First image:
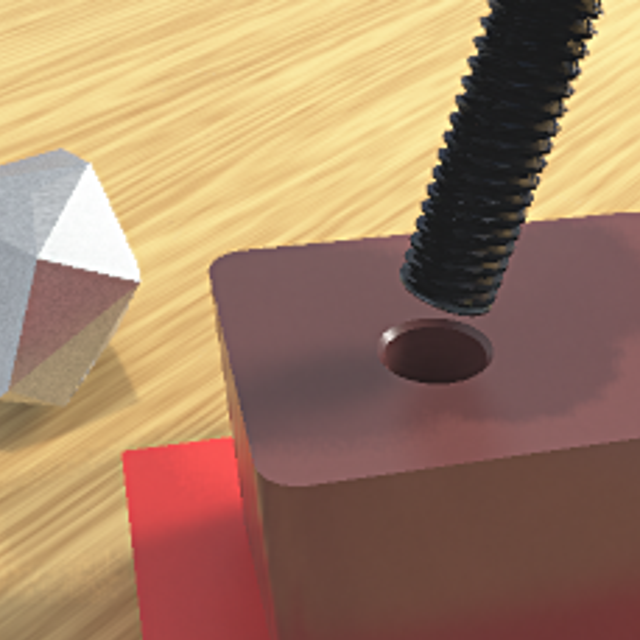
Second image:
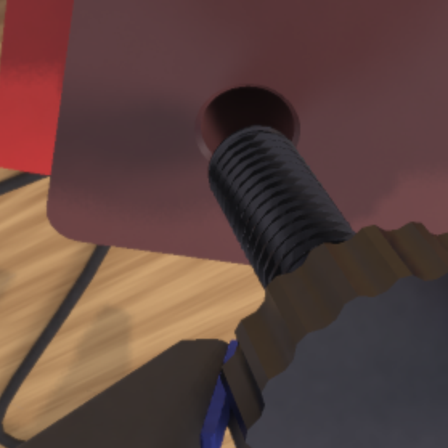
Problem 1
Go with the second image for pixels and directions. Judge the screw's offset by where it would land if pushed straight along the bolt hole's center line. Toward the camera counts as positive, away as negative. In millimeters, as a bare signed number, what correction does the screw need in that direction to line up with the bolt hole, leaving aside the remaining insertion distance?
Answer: 0.9
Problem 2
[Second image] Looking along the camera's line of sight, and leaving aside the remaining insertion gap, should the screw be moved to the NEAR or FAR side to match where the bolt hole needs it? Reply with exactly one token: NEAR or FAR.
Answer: NEAR
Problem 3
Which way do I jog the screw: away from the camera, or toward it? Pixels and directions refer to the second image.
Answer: toward
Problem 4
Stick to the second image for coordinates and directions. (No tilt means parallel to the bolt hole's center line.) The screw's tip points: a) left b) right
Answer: a
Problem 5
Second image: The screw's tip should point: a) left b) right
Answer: b
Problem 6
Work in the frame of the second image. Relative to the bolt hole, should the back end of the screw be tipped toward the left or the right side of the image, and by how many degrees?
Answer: Toward the left side, 19 degrees
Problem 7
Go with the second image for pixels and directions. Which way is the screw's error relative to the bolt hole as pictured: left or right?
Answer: Right
